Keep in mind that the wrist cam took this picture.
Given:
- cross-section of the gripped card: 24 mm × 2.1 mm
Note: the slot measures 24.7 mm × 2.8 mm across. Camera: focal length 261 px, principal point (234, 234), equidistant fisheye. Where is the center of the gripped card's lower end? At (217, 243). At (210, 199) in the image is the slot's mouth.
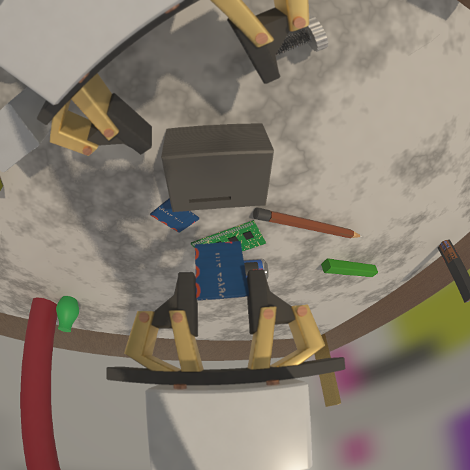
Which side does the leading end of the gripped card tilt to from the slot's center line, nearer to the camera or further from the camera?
further
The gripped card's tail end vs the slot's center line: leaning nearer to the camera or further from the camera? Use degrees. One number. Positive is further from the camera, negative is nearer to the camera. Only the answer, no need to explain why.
-3
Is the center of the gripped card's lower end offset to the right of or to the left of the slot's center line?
right
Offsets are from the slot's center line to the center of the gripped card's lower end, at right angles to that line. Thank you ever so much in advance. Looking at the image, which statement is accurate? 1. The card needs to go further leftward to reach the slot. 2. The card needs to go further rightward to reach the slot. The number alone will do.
1
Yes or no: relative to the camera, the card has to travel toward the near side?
Yes
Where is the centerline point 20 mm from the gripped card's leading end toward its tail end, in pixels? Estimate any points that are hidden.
(220, 275)
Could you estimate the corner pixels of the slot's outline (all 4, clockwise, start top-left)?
(188, 199), (231, 196), (231, 199), (189, 202)
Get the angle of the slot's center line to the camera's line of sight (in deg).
44
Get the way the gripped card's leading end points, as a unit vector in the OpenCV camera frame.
[-0.11, -0.75, 0.65]
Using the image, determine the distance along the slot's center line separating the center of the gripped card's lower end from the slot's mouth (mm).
29.0
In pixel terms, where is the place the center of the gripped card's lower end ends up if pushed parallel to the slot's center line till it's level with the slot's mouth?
(214, 204)
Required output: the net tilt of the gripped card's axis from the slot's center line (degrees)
3
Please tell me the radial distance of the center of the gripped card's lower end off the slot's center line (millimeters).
5.0
